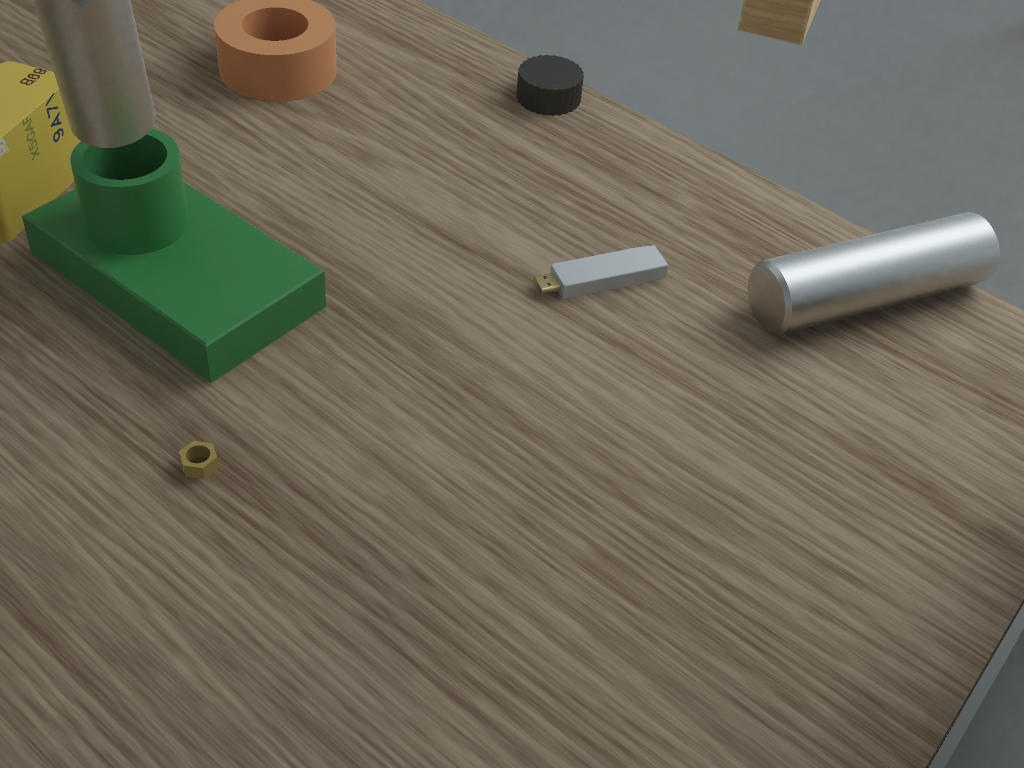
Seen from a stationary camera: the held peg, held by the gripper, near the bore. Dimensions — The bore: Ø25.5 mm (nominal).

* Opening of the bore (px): [125, 155]
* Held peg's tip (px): [113, 122]
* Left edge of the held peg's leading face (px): [76, 128]
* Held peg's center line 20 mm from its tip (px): [100, 70]
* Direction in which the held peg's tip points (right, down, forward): [-0.06, 0.59, 0.80]
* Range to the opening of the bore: 41.9 cm
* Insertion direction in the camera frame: [-0.07, 0.71, 0.70]
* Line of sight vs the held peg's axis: 49°
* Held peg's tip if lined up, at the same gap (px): [118, 117]
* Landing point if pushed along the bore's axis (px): [120, 160]
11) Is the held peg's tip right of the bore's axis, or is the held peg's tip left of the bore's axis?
Left
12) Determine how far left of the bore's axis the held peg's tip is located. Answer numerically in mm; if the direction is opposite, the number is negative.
2
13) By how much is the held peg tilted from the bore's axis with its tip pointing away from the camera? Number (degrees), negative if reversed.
8
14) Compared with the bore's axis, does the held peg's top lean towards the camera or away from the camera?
Towards
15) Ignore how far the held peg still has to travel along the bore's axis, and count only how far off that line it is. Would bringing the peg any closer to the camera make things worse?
Yes
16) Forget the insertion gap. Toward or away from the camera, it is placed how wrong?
Too much toward the camera
